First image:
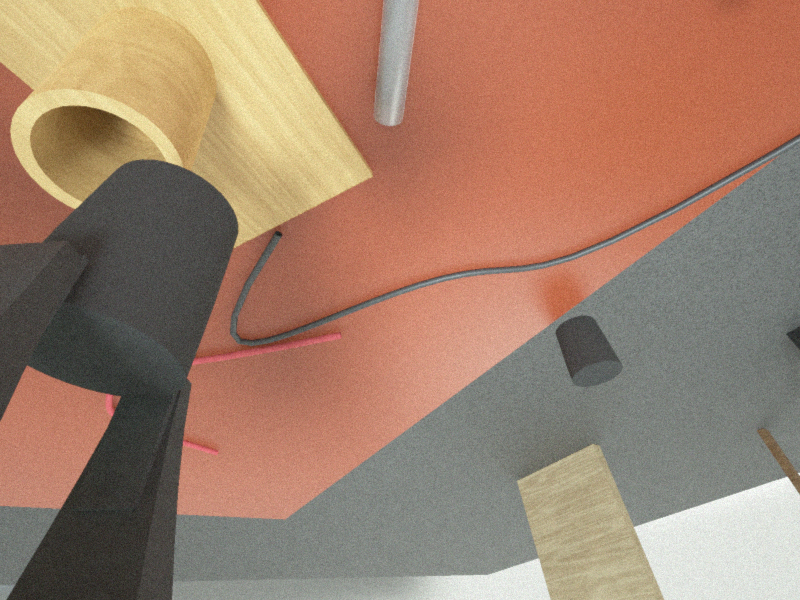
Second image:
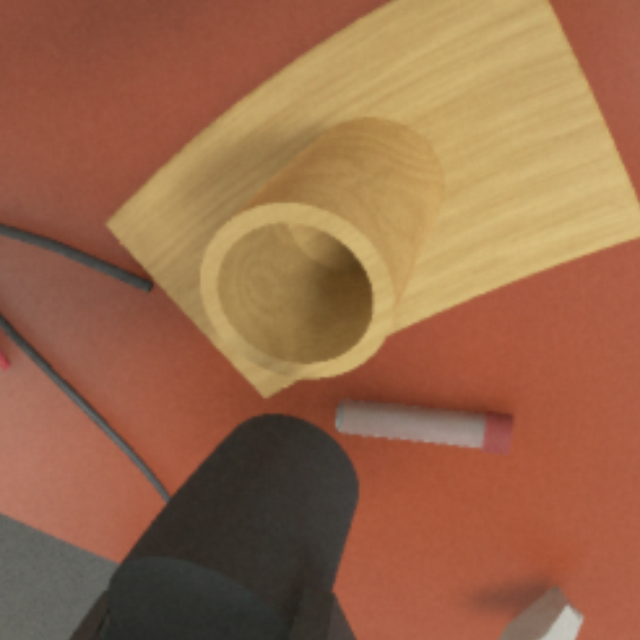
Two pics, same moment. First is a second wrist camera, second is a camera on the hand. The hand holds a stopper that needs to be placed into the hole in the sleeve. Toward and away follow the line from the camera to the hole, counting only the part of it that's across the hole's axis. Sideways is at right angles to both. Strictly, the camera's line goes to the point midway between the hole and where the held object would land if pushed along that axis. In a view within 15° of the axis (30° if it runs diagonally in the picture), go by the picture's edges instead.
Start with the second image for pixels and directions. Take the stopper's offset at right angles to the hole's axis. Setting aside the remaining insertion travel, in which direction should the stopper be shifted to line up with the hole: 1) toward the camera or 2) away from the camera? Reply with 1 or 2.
1
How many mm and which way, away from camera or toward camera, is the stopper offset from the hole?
17.9 mm away from the camera.
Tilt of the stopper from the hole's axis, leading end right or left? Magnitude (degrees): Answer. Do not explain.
Right, 8°
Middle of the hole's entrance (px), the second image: [293, 297]
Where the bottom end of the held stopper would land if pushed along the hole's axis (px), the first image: [195, 154]
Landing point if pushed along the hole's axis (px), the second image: [322, 393]
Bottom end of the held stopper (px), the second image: [288, 479]
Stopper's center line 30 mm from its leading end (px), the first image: [106, 326]
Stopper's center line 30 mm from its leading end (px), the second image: [218, 608]
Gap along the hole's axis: 22.7 mm
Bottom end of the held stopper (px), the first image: [176, 212]
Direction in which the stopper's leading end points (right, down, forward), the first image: [0.09, -0.77, 0.63]
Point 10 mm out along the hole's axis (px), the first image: [90, 188]
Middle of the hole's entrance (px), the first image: [103, 164]
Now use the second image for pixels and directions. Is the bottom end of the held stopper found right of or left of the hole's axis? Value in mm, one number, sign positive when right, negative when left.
13.5
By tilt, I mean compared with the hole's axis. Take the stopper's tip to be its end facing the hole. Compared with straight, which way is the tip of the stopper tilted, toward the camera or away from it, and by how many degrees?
Away from the camera, 9°
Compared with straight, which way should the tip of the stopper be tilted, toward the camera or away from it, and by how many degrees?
Toward the camera, 9°
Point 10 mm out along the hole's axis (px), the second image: [273, 329]
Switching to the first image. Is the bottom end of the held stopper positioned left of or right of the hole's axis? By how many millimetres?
Right, 16.7 mm
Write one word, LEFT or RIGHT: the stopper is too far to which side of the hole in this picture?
RIGHT
